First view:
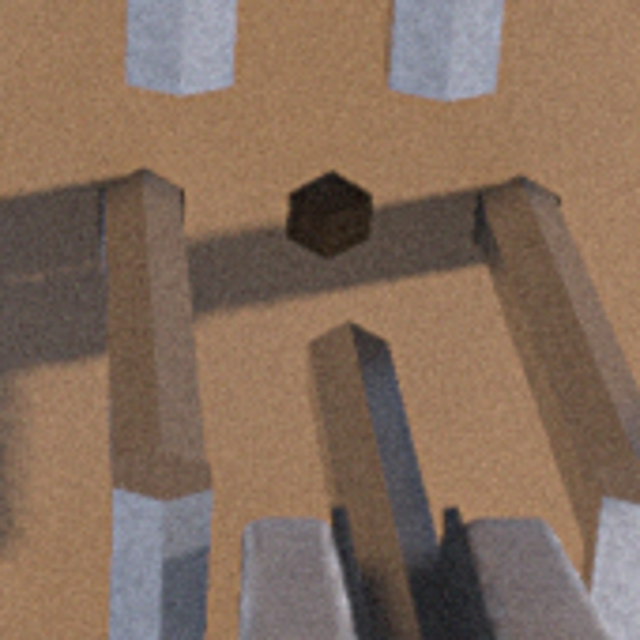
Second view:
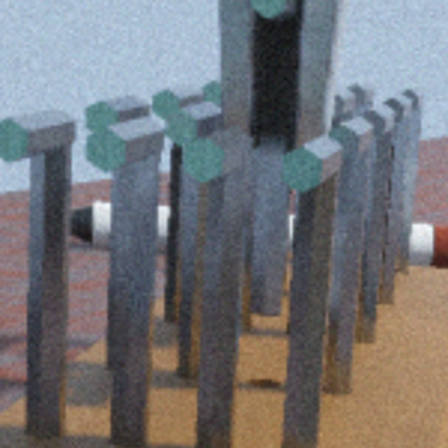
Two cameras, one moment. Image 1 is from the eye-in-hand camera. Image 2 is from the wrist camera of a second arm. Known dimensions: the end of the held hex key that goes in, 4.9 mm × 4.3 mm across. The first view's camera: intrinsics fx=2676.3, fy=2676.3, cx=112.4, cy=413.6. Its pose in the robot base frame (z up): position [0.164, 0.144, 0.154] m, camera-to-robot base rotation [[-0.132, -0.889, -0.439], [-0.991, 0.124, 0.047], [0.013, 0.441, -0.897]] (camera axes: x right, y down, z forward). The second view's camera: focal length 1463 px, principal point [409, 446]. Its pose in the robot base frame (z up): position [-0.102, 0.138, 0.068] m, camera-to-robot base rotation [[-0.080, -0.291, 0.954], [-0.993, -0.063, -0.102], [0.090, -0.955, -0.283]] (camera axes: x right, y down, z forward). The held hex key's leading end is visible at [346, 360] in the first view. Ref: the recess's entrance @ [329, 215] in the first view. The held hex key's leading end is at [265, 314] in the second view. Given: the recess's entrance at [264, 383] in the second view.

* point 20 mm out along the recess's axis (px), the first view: [363, 367]
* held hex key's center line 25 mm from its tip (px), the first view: [396, 591]
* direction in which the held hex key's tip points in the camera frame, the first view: [-0.01, -0.43, 0.90]
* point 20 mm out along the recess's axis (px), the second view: [272, 247]
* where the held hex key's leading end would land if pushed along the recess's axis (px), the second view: [260, 389]
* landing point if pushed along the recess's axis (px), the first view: [329, 278]
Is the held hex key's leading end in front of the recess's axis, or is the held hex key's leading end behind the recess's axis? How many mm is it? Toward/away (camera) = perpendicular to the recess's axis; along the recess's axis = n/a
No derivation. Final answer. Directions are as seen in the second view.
in front, 3.8 mm
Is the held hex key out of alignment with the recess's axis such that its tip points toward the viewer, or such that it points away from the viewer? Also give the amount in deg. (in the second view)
toward, 0.7°
